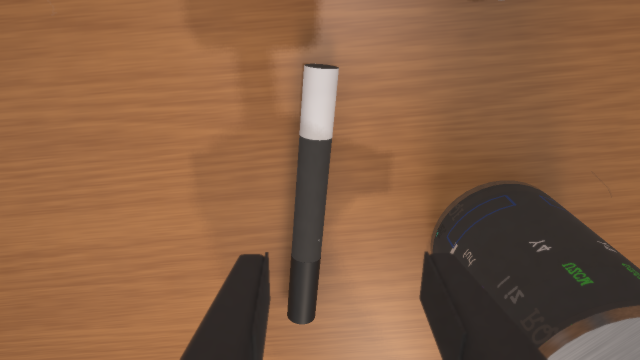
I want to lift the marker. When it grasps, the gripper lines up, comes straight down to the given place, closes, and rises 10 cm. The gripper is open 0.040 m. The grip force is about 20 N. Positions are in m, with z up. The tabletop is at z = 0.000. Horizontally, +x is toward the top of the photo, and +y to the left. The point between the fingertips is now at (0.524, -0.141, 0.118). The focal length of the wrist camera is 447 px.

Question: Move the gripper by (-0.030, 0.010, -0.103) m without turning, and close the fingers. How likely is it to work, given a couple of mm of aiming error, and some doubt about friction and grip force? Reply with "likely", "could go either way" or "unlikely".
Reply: unlikely
